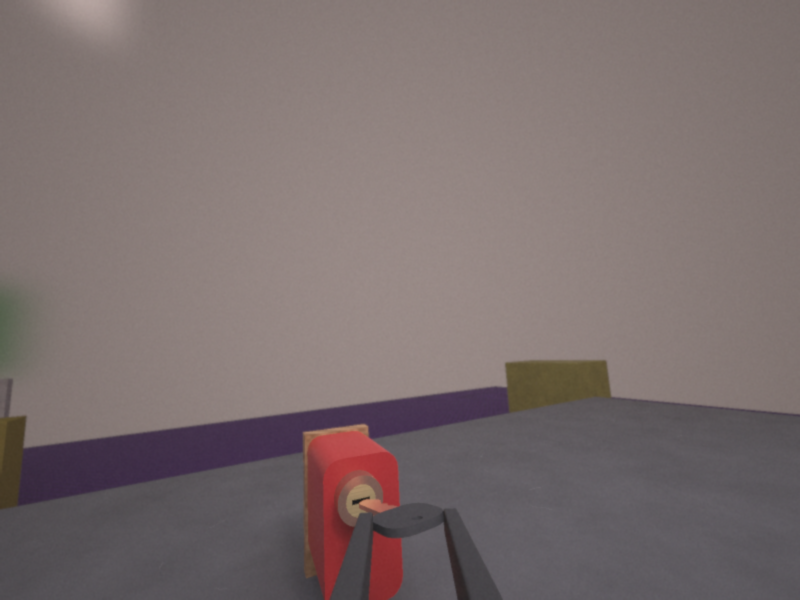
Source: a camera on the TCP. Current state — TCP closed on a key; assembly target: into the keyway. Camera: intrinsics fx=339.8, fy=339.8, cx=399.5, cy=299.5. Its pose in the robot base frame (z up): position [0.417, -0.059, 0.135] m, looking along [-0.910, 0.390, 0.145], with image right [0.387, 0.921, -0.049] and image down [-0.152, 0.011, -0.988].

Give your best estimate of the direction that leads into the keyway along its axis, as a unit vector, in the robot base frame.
[-1.00, 0.00, 0.00]
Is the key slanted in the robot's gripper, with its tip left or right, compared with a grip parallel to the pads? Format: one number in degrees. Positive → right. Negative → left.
-30
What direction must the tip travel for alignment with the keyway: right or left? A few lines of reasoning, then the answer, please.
Tip at [365, 502], keyway at [361, 500]
Gap along the axis ≈ 9.2 mm
Pushed straight in, it lands at [359, 495]
Its miss has a component of 1.7 px left
Scale that way ≈ 2.03 px/mm
Offset = 1.7 / 2.03 = 0.8 mm
So: Right
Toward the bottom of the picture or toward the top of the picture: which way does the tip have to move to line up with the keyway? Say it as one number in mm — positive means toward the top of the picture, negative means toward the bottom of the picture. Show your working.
Tip at [365, 502], keyway at [361, 500]
Gap along the axis ≈ 9.2 mm
Pushed straight in, it lands at [359, 495]
Its miss has a component of 5.9 px toward the top of the picture
Scale that way ≈ 2.24 px/mm
Offset = 5.9 / 2.24 = 2.6 mm
So: -2.6
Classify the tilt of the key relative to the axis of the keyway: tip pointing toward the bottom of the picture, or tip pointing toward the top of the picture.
Down
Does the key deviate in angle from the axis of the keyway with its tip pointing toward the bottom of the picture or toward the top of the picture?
Down
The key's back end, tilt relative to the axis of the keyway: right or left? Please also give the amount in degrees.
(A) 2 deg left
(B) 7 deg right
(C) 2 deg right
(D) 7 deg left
B
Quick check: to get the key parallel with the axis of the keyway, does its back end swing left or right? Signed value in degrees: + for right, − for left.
-7
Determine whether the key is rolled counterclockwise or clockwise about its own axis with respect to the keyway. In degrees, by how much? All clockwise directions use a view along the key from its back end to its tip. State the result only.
Counterclockwise, 1 deg
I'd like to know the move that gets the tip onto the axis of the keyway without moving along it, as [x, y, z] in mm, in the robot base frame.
[0.0, 0.7, -2.7]
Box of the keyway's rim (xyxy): [351, 496, 370, 505]
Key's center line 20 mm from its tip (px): [385, 510]
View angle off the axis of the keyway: 27 deg
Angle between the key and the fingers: 35 deg
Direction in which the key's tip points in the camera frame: [-0.50, 0.32, 0.81]
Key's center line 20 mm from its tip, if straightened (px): [379, 521]
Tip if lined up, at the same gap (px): [366, 508]
